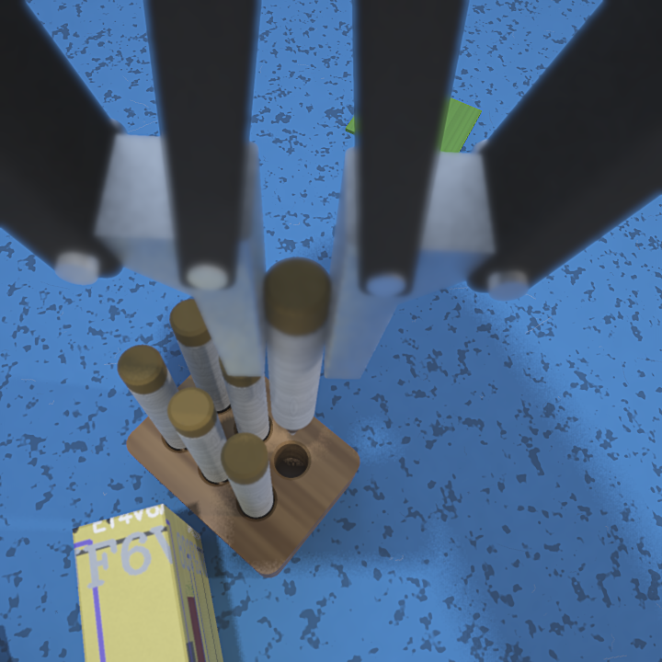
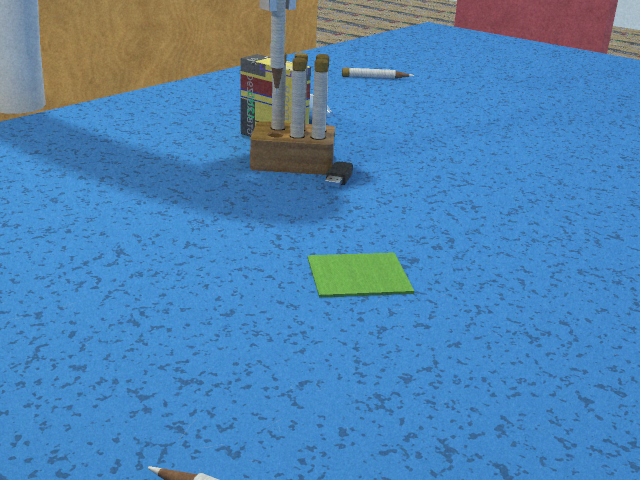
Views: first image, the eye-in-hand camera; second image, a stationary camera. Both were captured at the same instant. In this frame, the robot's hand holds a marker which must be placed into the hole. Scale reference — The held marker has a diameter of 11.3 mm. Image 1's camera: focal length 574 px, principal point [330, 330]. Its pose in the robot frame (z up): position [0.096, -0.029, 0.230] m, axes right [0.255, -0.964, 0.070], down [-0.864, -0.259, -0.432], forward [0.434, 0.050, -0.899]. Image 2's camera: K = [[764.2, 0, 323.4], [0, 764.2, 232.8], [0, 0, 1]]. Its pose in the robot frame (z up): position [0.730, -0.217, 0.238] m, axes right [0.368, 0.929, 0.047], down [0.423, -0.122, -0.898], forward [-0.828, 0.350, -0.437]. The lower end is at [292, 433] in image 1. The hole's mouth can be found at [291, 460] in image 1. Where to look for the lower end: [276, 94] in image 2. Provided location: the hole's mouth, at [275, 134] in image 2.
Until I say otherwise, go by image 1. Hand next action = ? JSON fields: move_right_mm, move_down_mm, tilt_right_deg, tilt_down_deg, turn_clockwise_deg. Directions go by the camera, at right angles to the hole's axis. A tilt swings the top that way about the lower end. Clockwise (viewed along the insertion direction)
{"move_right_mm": -0.1, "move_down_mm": 0.0, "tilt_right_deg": 0, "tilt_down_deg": 0, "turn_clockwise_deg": 0}
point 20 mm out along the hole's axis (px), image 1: [291, 445]
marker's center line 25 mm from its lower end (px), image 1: [293, 407]
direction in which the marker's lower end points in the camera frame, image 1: [-0.07, 0.43, 0.90]
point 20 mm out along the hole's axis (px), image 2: [276, 111]
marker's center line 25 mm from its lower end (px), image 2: [277, 64]
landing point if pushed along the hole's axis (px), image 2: [275, 134]
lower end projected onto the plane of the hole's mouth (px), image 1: [291, 459]
